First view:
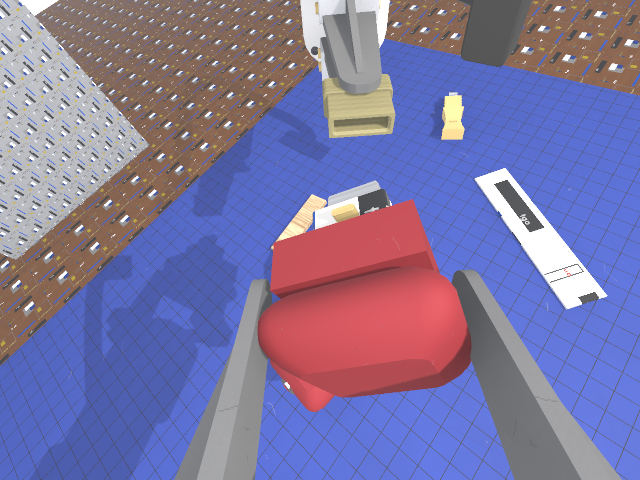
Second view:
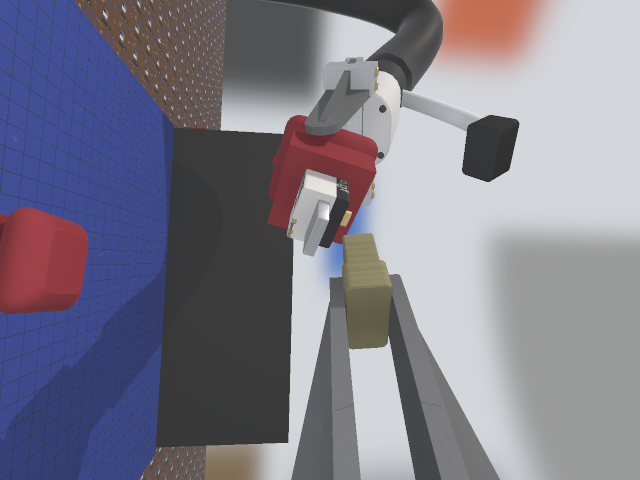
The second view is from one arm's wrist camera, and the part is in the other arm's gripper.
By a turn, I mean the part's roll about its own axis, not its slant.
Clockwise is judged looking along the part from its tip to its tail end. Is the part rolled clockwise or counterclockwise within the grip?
clockwise
